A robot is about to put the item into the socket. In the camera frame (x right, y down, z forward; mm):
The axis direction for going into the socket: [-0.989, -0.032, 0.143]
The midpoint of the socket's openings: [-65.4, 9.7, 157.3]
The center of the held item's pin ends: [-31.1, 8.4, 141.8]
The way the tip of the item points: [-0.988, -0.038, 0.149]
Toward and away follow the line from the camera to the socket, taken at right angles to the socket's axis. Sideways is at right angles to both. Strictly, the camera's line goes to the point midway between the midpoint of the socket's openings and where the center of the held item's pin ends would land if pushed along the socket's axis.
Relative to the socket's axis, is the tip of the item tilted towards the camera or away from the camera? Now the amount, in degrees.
0°
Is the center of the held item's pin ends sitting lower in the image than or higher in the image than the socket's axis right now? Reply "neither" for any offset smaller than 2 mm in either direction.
neither
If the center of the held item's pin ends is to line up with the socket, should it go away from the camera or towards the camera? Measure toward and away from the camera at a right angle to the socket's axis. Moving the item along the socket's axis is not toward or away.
Away
